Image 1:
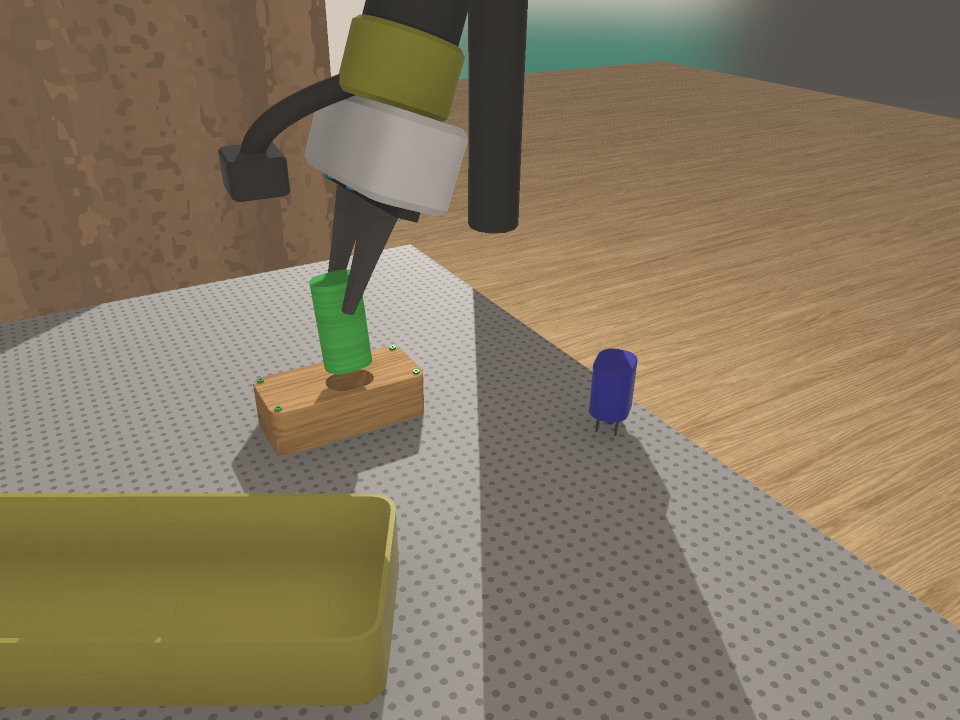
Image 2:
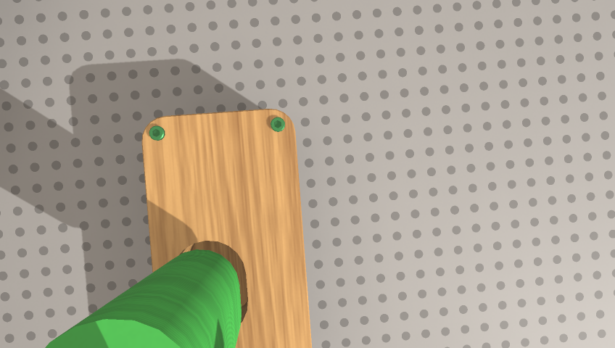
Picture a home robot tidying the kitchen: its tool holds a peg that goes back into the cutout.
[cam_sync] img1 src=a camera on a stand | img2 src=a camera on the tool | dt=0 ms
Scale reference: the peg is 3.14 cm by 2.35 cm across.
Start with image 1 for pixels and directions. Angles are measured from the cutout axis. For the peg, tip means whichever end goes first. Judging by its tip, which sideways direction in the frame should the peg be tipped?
Left
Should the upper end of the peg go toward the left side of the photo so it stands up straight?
No
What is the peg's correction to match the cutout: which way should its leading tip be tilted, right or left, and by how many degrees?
Left, 4 degrees
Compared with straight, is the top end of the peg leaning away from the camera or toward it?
Away
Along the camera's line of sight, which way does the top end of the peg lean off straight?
Away from the camera
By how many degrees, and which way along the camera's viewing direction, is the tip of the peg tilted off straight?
2° toward the camera
